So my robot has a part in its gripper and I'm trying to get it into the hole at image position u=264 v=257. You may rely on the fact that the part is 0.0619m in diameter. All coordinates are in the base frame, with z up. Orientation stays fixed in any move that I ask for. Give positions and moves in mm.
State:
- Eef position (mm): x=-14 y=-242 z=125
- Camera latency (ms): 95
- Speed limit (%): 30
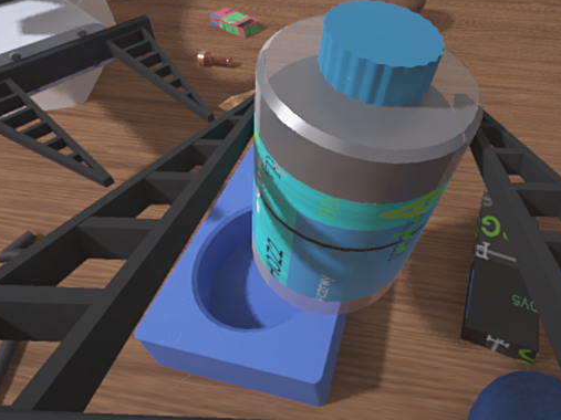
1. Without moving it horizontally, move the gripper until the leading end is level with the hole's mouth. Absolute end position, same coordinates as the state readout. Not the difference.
x=-14 y=-242 z=83
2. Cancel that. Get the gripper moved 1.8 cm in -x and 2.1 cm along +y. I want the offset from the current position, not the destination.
x=-18 y=21 z=0
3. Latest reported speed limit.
30%
